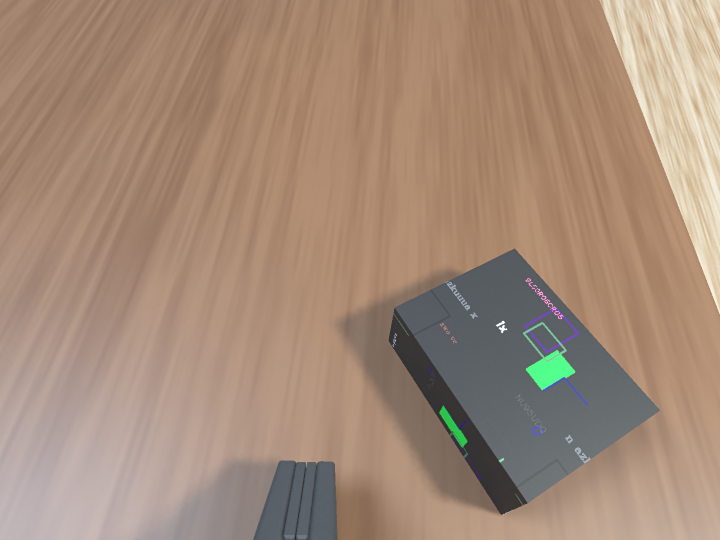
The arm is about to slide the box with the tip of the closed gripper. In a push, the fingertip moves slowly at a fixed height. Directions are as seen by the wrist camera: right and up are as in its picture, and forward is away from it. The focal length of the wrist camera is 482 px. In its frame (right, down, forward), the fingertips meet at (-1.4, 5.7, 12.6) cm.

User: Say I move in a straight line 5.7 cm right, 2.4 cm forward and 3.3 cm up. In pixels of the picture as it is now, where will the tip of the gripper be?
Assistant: (499, 344)

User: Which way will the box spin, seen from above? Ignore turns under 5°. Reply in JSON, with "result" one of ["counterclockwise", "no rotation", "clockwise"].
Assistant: {"result": "clockwise"}

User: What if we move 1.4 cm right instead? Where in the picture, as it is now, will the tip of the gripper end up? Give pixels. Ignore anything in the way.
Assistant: (360, 486)

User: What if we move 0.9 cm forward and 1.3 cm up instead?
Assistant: (310, 425)
